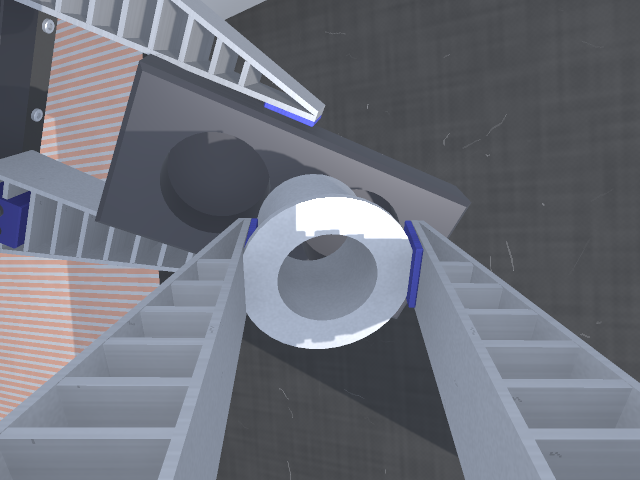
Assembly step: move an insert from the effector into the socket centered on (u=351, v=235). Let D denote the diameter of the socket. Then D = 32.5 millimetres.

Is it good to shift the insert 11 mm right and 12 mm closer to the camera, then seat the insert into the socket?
Not yet. That move goes the wrong way. Swing the insert's tail end 3.3 deg left, pivoting on its leading end. Move the insert 11 mm right and 12 mm farther from the camera. Then push it straight in.
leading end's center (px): [310, 224]
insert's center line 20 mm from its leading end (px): [321, 258]
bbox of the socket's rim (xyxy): [301, 189, 399, 277]
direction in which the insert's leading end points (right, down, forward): [-0.16, -0.46, 0.87]
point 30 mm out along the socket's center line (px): [368, 287]
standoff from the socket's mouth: 9 mm
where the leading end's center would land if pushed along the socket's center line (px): [308, 211]
